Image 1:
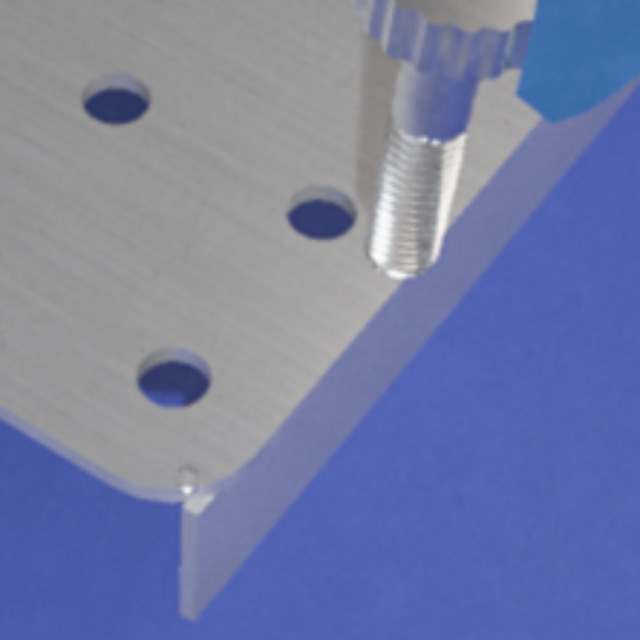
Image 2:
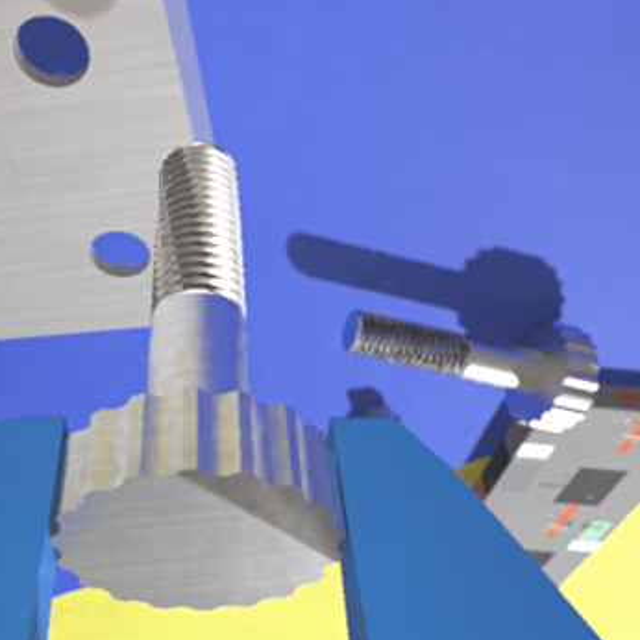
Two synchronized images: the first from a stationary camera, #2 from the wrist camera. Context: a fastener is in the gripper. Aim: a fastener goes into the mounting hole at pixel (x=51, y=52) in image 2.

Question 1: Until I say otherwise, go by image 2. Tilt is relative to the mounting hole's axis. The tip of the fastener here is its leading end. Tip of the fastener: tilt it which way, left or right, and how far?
3° to the right
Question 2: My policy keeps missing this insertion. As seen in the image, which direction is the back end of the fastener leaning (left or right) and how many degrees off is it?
Right, 3 degrees
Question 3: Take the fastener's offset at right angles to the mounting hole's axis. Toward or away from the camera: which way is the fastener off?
Away from the camera
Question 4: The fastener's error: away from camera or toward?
Away from the camera.
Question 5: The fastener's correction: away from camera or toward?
Toward the camera.
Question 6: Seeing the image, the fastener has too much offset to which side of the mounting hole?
The right
